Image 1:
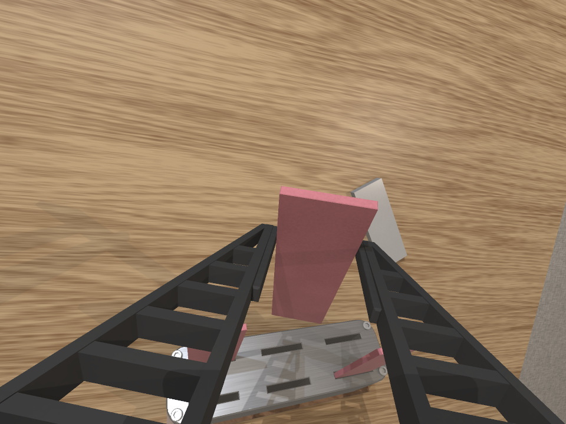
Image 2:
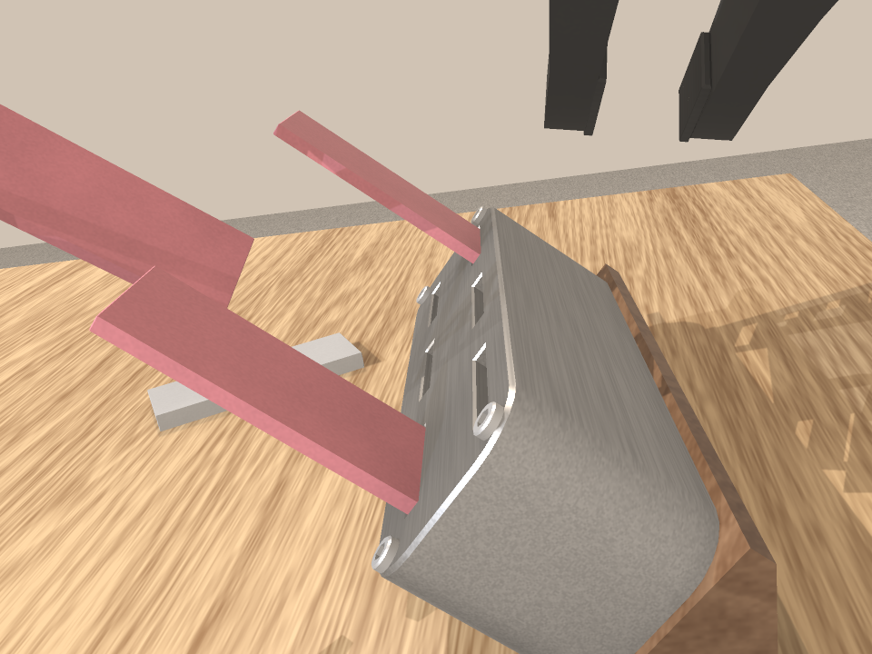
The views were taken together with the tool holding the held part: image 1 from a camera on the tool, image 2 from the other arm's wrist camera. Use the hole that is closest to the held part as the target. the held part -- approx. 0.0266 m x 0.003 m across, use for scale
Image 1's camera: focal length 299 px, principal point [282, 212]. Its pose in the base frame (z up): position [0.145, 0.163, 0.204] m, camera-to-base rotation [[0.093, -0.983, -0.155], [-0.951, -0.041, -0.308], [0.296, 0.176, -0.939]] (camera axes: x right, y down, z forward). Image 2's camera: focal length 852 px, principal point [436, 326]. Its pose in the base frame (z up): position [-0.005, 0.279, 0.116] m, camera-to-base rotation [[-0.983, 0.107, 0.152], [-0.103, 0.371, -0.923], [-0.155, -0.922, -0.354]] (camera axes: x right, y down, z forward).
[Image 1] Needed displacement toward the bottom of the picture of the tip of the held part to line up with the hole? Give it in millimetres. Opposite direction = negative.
4.6

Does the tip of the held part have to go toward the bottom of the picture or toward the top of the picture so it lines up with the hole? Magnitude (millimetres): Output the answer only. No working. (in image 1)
4.6 mm down

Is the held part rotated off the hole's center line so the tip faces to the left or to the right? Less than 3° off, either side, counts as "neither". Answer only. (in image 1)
right

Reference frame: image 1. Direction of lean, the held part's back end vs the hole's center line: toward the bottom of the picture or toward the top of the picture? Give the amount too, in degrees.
1° down

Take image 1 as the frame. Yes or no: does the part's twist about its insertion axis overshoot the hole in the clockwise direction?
Yes

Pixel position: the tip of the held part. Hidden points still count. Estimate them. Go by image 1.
[296, 316]

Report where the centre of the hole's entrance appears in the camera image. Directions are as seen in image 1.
[282, 349]

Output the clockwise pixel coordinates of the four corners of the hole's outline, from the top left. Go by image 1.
[261, 349], [301, 343], [302, 348], [262, 355]

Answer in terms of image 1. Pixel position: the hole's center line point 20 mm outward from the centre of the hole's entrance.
[289, 340]

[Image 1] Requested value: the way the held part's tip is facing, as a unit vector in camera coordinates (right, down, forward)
[-0.05, 0.61, 0.79]

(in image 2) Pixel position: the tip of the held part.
[237, 280]

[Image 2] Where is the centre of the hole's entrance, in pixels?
[427, 368]

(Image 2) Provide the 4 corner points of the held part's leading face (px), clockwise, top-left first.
[254, 238], [223, 317], [218, 325], [249, 246]

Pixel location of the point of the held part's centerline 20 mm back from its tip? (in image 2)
[152, 237]

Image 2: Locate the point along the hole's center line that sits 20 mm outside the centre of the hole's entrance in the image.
[353, 323]

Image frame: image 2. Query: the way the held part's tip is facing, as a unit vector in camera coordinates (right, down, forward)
[0.83, 0.44, 0.32]

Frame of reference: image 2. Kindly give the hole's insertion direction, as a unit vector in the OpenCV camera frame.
[0.83, 0.52, 0.17]

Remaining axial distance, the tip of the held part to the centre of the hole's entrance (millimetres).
47.0 mm

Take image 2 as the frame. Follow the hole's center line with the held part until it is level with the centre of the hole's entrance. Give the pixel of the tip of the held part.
[414, 388]

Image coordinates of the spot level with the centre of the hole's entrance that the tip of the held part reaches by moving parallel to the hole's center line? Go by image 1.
[278, 341]

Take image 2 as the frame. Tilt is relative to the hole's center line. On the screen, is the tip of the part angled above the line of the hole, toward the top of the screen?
Yes

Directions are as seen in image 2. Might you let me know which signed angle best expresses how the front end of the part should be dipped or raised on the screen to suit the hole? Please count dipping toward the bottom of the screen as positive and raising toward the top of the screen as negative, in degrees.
+4°
